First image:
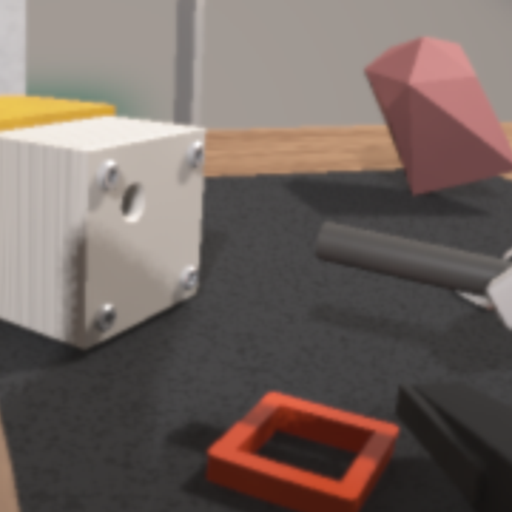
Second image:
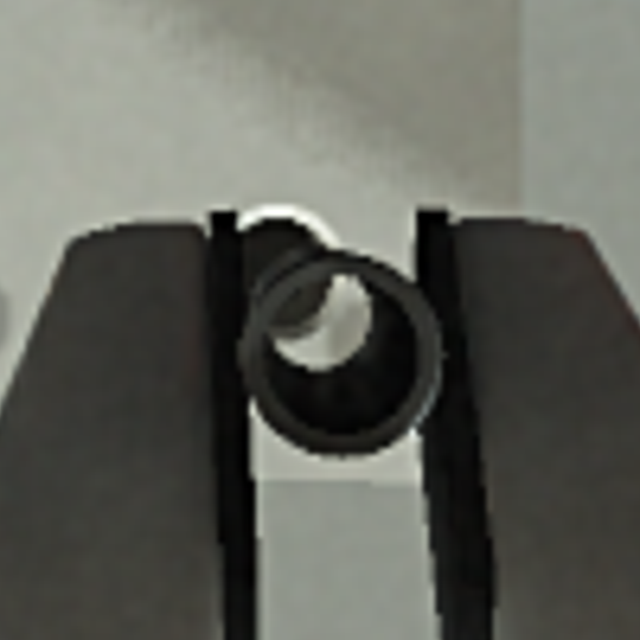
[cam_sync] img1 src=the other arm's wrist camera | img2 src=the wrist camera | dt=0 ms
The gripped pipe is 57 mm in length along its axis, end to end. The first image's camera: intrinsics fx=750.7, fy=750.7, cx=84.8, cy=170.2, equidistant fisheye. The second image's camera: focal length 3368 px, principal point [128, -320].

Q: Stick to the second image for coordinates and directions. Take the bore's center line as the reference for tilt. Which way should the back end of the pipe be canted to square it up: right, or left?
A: It should be canted right.
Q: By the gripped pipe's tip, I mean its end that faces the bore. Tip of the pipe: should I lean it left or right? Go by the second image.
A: Left.
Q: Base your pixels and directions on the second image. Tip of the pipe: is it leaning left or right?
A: Right.
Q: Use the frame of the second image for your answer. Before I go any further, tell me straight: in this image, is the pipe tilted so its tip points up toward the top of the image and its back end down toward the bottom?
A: No
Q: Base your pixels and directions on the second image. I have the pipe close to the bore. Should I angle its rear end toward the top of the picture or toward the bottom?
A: Bottom
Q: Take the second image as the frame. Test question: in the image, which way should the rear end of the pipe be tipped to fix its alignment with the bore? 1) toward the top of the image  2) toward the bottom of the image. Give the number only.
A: 2
